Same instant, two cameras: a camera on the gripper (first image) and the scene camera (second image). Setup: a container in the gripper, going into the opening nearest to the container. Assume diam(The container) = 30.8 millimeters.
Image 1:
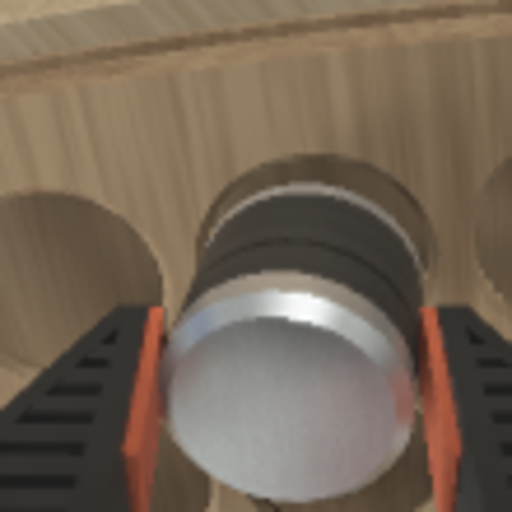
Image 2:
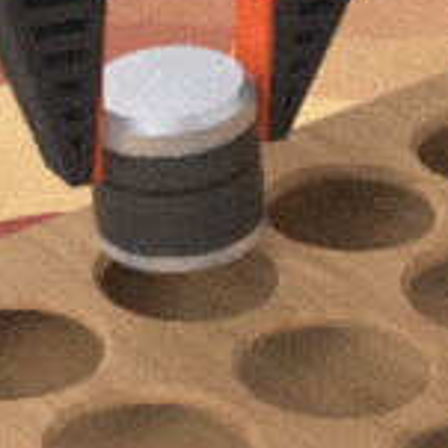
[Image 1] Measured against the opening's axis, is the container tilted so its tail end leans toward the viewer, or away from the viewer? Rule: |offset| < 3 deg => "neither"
neither

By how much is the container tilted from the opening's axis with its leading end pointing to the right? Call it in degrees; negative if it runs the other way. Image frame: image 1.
5

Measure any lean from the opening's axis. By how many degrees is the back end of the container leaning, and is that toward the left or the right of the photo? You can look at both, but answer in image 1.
5°, toward the left.

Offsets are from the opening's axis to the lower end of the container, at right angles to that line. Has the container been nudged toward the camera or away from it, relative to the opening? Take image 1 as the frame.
Toward it
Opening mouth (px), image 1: (316, 264)
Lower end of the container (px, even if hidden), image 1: (313, 277)
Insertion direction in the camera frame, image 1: [0.04, -0.58, 0.81]
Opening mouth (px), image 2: (189, 271)
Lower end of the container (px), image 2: (182, 234)
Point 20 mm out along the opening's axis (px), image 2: (189, 174)
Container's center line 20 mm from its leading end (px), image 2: (172, 139)
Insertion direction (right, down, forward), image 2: [-0.01, 0.89, 0.45]
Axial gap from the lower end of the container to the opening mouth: 7 mm
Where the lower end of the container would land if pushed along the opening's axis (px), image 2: (183, 267)
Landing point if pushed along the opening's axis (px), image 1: (314, 252)

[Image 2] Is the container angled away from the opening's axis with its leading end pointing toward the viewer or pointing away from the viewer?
Away

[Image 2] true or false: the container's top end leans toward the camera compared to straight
true
